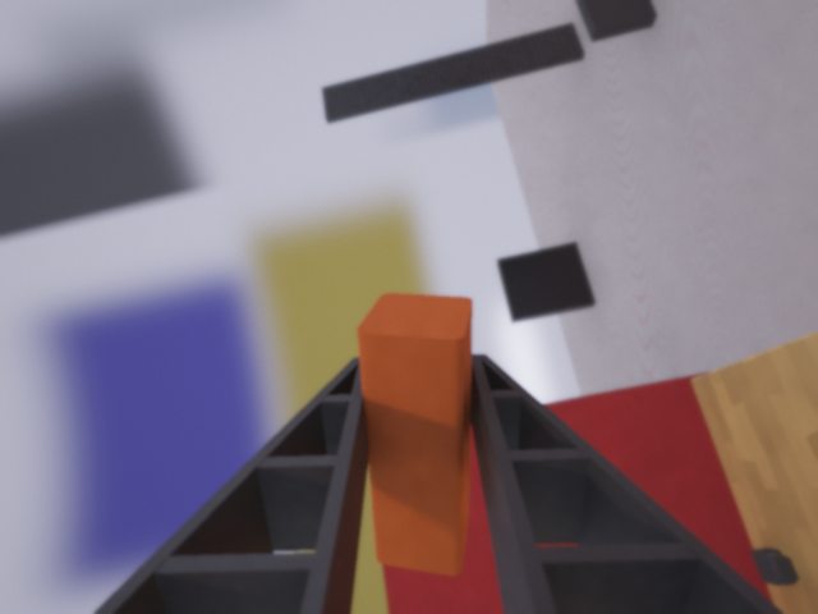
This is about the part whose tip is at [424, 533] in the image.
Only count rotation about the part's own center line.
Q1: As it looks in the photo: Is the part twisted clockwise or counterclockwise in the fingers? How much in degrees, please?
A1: Clockwise, 12°
